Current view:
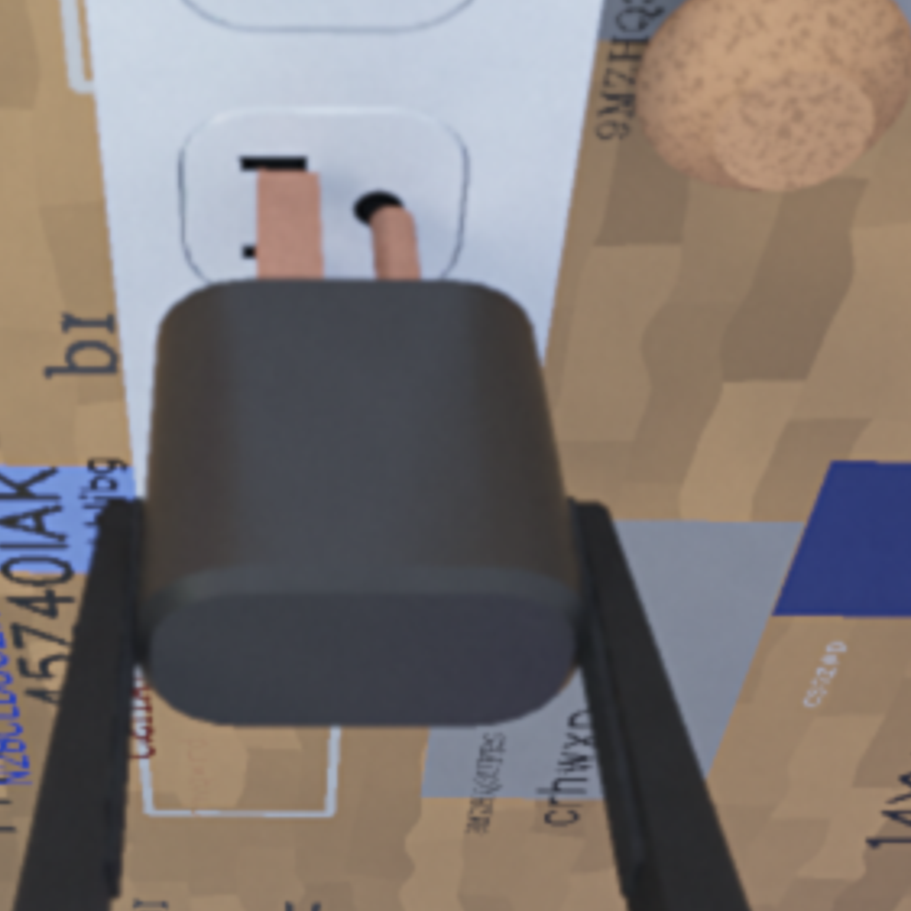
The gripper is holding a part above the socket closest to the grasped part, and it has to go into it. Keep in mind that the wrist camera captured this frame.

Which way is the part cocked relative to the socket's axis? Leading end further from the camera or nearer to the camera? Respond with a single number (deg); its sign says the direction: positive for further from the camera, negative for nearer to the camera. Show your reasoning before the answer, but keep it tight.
Leading end at [336, 220]
30 mm back along its center line: [349, 455]
If it were straight, that would be at [343, 454]
The difference has a component of 0.9 px further from the camera
At about 7.12 px/mm, that's 0.9 / 7.12 = 0.1 mm
Its rear end leans asin(0.1 / 30) = 0° that way
Answer: 0
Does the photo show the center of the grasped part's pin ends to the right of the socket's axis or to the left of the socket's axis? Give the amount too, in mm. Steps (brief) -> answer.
Leading end at [336, 220], socket at [322, 209]
Gap along the axis ≈ 1.7 mm
Pushed straight in, it lands at [335, 208]
Its miss has a component of 13.1 px to the right
Scale that way ≈ 9.54 px/mm
Offset = 13.1 / 9.54 = 1.4 mm
Answer: right, 1.4 mm
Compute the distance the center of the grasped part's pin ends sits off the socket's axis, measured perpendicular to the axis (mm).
1.4 mm
